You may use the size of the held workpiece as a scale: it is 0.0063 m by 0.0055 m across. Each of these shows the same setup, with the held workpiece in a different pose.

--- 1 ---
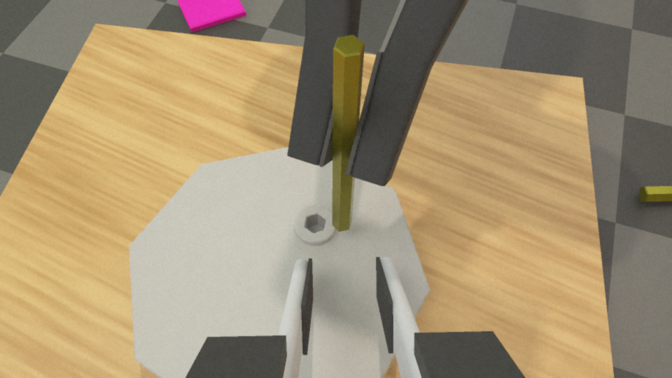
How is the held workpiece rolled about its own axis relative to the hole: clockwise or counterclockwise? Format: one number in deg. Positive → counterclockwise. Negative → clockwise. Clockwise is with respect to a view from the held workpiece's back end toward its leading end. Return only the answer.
-7
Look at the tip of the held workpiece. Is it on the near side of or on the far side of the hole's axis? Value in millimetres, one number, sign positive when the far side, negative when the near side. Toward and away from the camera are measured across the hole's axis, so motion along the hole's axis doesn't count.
-2
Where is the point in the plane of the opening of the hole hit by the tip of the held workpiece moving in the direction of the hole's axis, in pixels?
[341, 228]

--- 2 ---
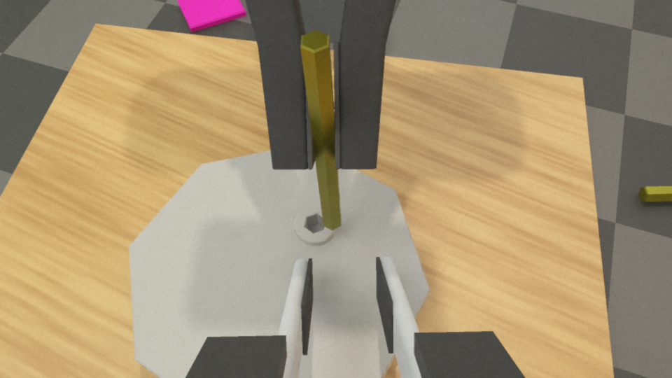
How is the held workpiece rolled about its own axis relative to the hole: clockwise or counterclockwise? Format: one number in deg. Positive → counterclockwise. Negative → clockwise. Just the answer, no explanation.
8
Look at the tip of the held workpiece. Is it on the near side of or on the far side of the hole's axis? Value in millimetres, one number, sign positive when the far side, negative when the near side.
-2
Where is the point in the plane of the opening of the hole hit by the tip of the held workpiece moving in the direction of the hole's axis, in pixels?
[332, 227]

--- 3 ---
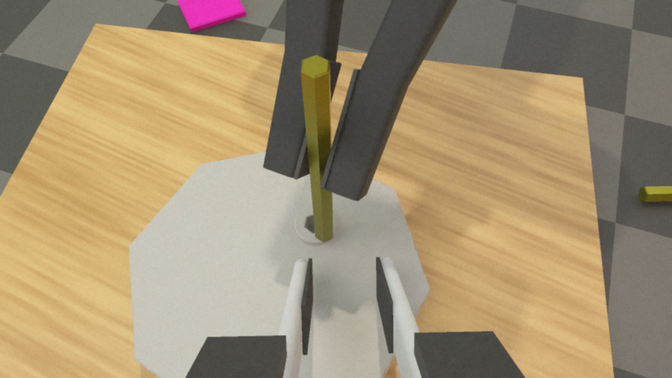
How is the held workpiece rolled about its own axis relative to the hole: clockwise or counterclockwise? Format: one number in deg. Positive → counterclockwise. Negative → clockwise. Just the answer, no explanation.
6
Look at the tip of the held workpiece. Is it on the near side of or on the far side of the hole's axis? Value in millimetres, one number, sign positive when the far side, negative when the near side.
-4
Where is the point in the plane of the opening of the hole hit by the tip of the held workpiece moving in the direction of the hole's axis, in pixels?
[324, 234]

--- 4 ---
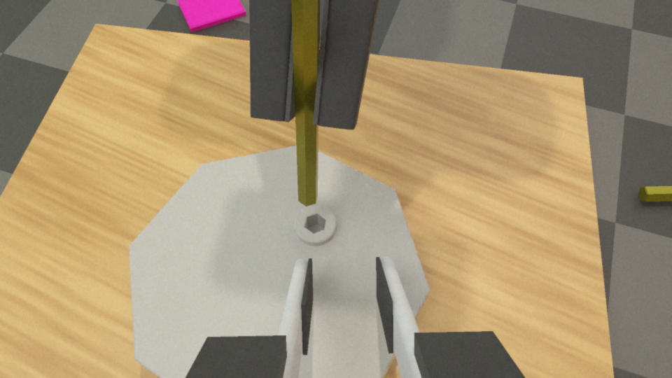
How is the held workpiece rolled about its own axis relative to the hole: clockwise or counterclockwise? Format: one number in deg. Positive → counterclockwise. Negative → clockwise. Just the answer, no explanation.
0
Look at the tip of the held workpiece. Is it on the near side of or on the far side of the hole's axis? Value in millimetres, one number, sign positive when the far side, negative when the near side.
3
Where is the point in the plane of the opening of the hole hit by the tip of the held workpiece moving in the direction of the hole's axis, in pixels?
[309, 213]
